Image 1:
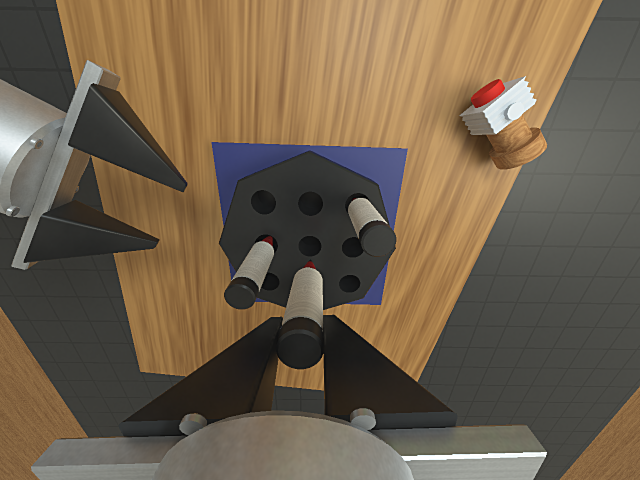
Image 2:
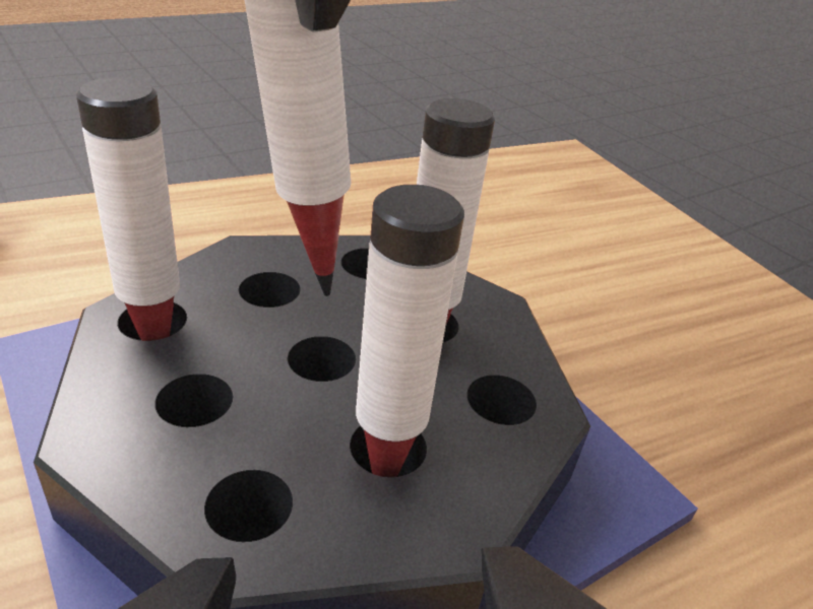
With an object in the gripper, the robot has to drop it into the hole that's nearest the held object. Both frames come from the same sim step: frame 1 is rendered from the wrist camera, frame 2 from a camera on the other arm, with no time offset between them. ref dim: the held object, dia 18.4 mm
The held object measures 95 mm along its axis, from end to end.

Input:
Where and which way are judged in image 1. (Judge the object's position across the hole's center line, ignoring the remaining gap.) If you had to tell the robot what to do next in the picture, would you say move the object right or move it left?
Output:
I'd say move it left.
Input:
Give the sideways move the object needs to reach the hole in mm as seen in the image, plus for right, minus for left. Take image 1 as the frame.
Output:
-1.5 mm
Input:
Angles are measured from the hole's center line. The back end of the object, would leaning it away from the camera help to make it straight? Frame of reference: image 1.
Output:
Yes
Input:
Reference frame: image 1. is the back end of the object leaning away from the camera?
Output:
no
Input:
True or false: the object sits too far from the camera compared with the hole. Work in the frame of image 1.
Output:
True
